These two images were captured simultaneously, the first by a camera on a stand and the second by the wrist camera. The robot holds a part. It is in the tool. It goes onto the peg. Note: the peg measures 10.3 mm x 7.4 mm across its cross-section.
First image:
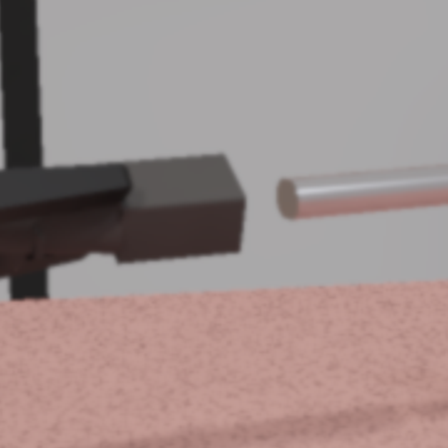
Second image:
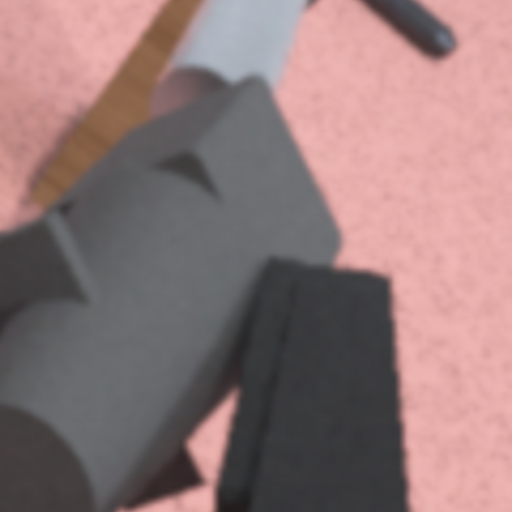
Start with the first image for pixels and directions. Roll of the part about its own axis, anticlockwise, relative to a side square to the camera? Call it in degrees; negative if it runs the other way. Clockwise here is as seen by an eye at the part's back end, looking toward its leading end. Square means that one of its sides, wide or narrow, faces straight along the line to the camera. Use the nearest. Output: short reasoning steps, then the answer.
Across its leading end, its midline runs from (229, 230) to (236, 174)
Square to the camera, that would run from (235, 237) to (230, 168)
So it's rolled about 35° clockwise
So: -35

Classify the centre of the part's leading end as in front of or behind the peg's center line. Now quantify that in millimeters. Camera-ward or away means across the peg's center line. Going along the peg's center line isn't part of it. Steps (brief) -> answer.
The first image: leading end at (232, 202), peg at (287, 199)
The second image: leading end at (235, 188), peg at (207, 117)
Let g be the gap along the axis, d the offset away from the first image's camera, and s the offset downward in the first image
s ≈ -0.3 mm
In the first image it looks 9.7 mm out along the axis: 0.92 g + 0.4 d = 9.7
In the second image it looks 4.1 mm across the axis (right is positive): -1.0 d - 0.08 s = 4.1
Solving: g = 12.3 mm, d = -4.1 mm
So: In front, 4.1 mm

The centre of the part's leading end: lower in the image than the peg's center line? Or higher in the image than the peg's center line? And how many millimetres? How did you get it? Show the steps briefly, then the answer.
Leading end at (232, 202), peg at (287, 199)
Gap along the axis ≈ 12.3 mm
Pushed straight on, it lands at (296, 196)
Its miss has a component of 1.5 px toward the top of the picture
Scale that way ≈ 5.54 px/mm
Offset = 1.5 / 5.54 = 0.3 mm
So: Higher, 0.3 mm

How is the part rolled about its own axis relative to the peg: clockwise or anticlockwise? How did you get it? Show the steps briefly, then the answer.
Across its leading end, its midline runs from (229, 230) to (236, 174)
Matched to the peg, that would run from (234, 236) to (231, 168)
So it's rolled about 28° clockwise
So: Clockwise

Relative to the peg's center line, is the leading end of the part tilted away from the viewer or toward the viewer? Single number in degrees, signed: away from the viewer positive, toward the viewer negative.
-6

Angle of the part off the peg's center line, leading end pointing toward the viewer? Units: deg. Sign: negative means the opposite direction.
6

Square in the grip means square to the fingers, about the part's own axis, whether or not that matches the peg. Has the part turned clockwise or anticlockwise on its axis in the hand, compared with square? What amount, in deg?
Anticlockwise, 31°
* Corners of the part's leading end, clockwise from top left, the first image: (224, 151), (247, 198), (241, 255), (218, 207)
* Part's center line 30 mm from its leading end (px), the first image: (66, 217)
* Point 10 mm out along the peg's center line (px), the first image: (236, 203)
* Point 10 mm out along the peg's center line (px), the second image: (191, 156)
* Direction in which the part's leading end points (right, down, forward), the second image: [0.20, -0.17, 0.96]
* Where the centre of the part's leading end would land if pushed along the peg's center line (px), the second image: (252, 137)
